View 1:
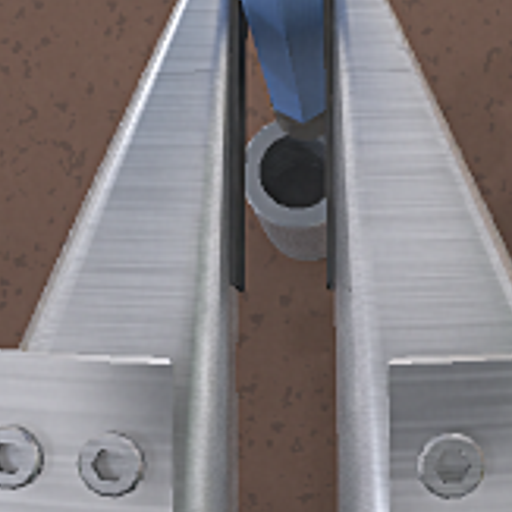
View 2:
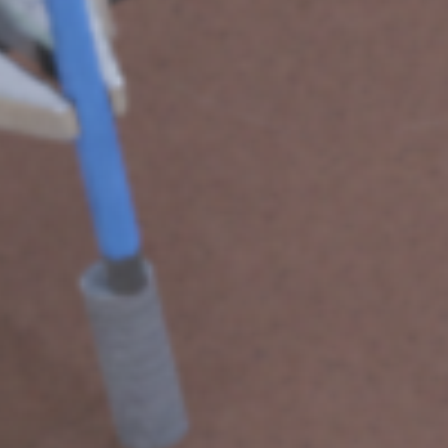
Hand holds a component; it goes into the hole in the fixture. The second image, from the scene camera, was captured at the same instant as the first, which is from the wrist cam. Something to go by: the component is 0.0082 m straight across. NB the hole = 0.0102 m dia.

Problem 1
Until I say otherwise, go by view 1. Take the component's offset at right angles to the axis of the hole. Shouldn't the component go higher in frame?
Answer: No
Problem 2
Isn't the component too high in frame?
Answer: Yes
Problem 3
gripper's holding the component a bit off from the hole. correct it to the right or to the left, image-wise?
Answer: to the left
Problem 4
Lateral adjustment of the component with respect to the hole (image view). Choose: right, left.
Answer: Left
